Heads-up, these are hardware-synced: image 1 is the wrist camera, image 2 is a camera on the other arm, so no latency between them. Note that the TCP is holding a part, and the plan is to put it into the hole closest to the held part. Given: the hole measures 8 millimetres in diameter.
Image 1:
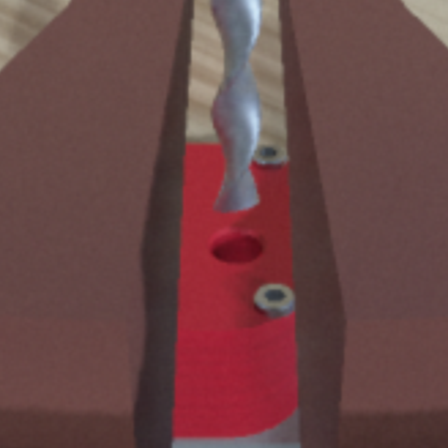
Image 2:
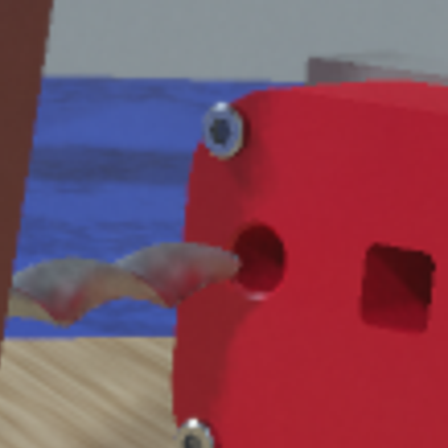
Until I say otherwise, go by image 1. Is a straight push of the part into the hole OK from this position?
Yes. It's lined up and straight, so slide it straight in.
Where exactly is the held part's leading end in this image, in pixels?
[236, 204]
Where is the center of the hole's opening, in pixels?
[236, 245]
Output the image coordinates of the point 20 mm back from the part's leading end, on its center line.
[236, 93]
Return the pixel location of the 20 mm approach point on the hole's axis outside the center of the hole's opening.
[236, 139]
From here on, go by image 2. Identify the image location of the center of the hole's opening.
[255, 260]
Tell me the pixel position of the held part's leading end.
[215, 268]
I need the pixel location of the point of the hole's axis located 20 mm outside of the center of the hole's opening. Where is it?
[148, 278]
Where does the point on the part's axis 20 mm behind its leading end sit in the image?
[103, 286]
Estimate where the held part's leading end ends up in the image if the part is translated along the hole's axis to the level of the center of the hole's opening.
[256, 261]
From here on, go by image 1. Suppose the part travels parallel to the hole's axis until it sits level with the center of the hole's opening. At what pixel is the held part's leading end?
[236, 244]
